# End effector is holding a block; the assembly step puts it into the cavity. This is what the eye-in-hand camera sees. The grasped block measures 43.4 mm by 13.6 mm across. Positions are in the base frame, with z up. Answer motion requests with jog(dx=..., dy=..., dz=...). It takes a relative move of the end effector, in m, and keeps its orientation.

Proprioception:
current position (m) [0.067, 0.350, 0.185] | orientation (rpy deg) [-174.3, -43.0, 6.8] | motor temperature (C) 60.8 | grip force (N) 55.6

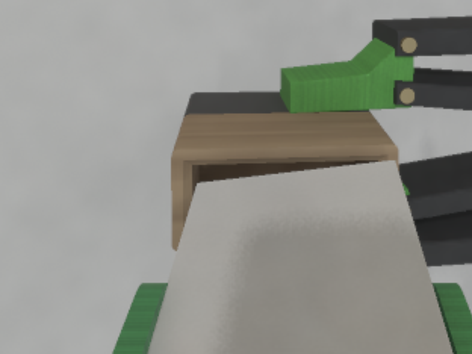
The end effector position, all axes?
[0.067, 0.350, 0.185]

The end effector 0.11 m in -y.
jog(dx=0.000, dy=-0.110, dz=0.000)
